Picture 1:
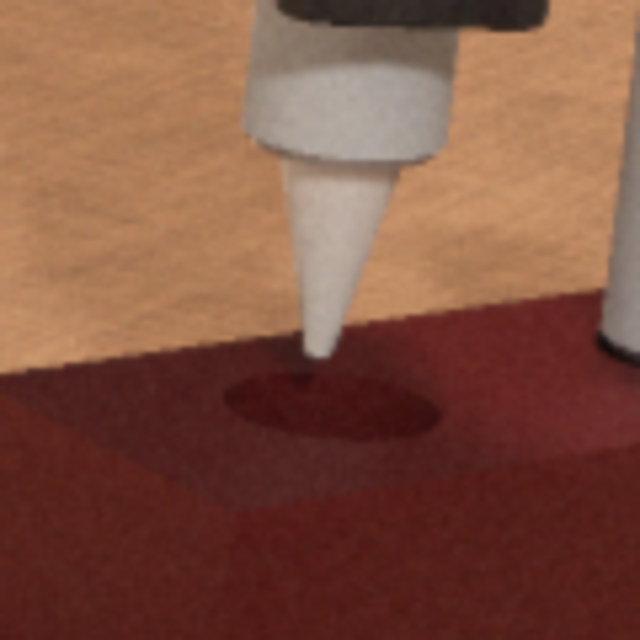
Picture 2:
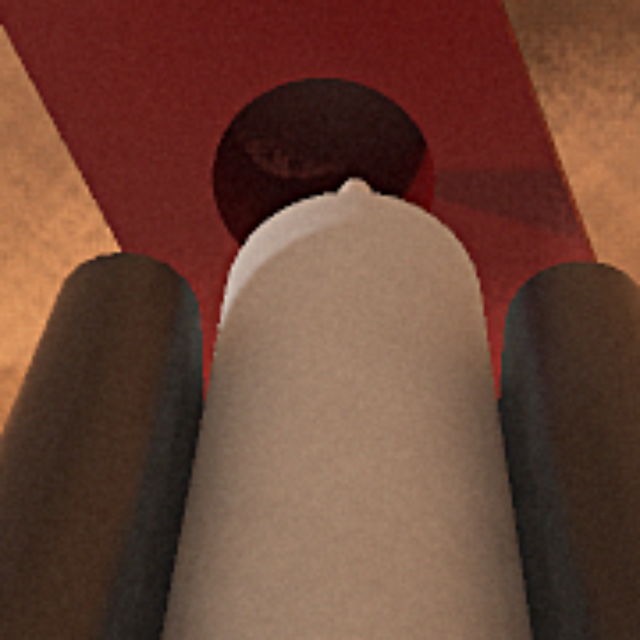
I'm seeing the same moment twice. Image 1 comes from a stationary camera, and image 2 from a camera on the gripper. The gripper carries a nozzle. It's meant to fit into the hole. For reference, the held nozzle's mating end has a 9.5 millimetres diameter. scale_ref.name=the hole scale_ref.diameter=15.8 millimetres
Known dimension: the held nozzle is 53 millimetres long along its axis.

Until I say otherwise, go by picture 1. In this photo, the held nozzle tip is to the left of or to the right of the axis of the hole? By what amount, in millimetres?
left, 1 mm

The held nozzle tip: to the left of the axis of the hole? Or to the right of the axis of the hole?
left

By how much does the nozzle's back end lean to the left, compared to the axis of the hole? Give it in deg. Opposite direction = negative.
0

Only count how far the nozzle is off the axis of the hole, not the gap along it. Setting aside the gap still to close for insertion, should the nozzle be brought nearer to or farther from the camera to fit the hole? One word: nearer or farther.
nearer

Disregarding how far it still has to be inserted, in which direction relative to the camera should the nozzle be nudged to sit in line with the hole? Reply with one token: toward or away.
toward
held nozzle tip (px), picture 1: (318, 352)
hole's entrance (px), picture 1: (333, 406)
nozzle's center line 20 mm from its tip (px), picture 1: (350, 83)
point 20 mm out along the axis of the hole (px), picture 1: (364, 135)
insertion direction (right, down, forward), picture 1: [-0.12, 0.99, 0.06]
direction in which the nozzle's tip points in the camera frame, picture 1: [-0.12, 0.99, 0.06]
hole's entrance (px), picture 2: (323, 183)
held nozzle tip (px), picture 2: (355, 191)
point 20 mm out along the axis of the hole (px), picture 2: (314, 323)
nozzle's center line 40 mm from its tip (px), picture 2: (348, 575)
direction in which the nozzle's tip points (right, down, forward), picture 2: [0.01, -0.45, 0.89]
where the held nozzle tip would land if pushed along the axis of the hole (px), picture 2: (355, 172)
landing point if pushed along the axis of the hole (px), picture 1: (313, 396)

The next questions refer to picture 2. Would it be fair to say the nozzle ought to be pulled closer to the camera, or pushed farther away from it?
pushed
